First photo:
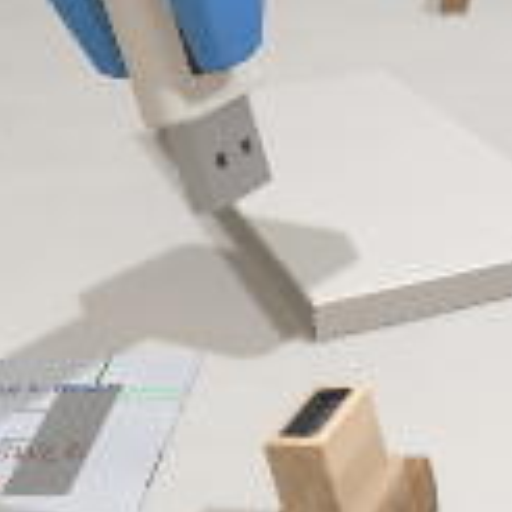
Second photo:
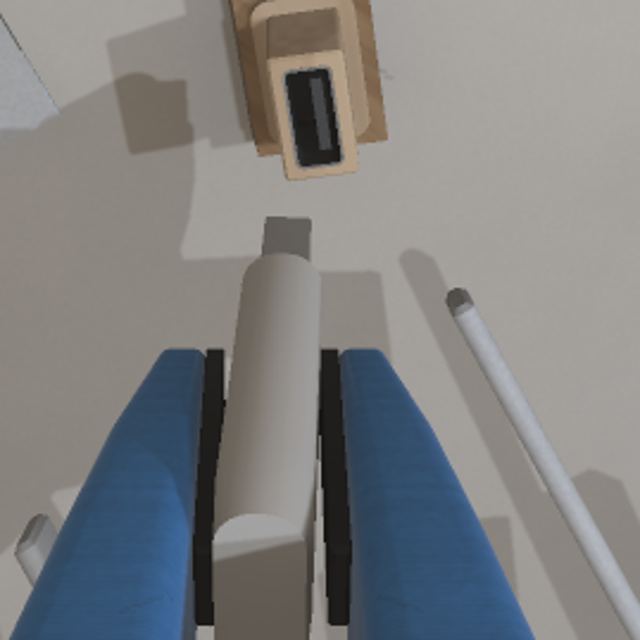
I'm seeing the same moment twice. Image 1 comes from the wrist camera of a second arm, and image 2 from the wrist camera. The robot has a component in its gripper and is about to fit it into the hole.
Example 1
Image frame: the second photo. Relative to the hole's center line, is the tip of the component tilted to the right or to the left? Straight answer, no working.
Right

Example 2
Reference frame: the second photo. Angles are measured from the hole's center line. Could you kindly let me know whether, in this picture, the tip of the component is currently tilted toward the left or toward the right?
The tip is tilted toward the right.

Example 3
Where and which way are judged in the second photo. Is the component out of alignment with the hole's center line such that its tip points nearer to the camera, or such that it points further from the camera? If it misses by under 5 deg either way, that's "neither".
neither

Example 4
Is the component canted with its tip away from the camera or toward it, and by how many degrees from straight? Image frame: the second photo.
Tip away from the camera, 2°

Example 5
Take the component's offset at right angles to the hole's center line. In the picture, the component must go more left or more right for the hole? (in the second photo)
More right

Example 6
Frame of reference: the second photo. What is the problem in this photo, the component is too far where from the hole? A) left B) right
A

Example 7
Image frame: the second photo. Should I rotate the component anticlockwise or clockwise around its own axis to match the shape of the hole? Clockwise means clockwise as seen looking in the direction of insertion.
Anticlockwise
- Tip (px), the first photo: (233, 196)
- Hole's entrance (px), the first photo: (316, 411)
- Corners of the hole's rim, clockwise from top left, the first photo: (318, 389), (352, 388), (314, 435), (279, 435)
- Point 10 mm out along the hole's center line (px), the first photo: (298, 346)
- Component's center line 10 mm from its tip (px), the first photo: (209, 121)
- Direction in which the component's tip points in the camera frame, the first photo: [0.22, 0.90, 0.38]
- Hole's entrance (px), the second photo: (313, 118)
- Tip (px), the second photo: (288, 268)
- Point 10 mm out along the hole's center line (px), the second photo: (315, 159)
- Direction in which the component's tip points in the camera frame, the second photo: [0.05, -0.38, 0.92]
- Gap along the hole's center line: 32 mm
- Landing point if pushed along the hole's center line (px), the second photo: (285, 120)
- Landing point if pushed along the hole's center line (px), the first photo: (295, 411)
